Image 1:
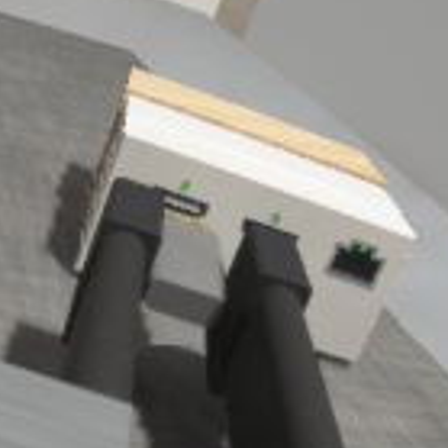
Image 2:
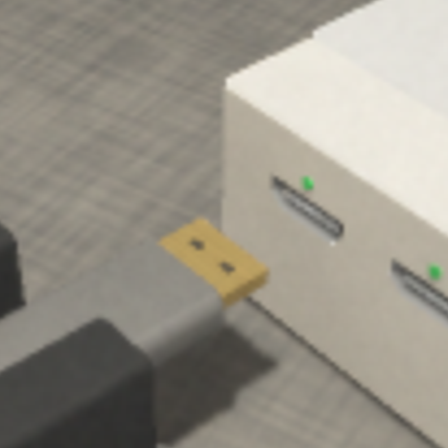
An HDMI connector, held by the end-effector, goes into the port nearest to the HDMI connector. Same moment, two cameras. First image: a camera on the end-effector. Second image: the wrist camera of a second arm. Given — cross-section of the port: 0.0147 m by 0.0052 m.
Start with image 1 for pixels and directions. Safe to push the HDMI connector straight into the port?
Yes. It's lined up and straight, so slide it straight in.

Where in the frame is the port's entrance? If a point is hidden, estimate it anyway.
[178, 204]

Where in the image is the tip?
[179, 222]

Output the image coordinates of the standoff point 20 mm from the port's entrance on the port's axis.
[178, 231]

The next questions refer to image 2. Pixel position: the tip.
[234, 254]

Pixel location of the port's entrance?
[305, 212]

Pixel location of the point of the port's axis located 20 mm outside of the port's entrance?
[198, 273]

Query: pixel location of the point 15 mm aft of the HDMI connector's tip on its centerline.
[150, 303]

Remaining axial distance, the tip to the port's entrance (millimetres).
13.6 mm

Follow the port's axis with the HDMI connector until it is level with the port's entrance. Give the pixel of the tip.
[306, 213]

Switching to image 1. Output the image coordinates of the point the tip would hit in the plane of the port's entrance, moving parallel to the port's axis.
[178, 204]
